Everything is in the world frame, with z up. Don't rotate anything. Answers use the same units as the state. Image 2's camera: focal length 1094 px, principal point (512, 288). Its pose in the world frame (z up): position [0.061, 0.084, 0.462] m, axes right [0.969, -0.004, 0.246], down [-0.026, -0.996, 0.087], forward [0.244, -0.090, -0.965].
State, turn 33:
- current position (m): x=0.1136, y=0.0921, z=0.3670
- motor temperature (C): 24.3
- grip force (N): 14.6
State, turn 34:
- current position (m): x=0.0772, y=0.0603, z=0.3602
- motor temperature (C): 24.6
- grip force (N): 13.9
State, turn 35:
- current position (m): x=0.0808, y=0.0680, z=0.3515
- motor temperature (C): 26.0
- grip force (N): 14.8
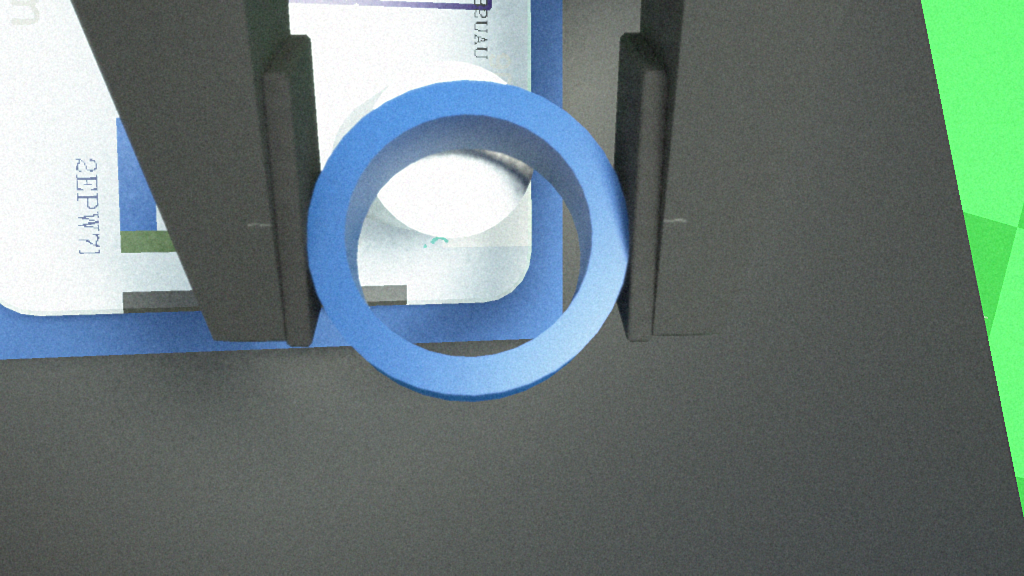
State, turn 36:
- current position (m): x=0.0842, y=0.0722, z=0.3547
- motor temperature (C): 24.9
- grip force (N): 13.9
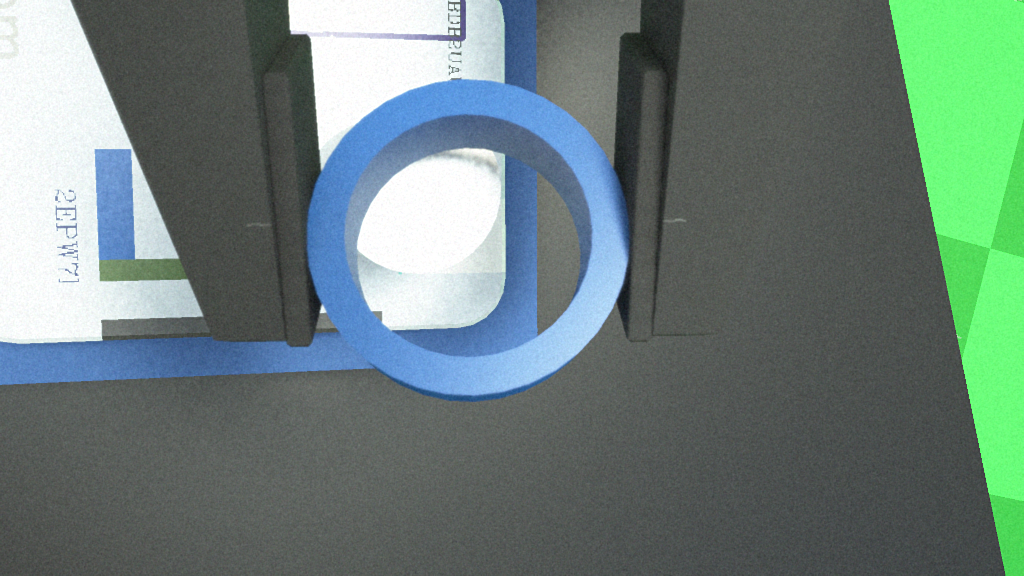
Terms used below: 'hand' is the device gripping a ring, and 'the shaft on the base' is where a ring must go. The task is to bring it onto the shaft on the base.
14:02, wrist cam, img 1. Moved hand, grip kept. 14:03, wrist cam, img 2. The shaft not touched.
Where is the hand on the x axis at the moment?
0.0842
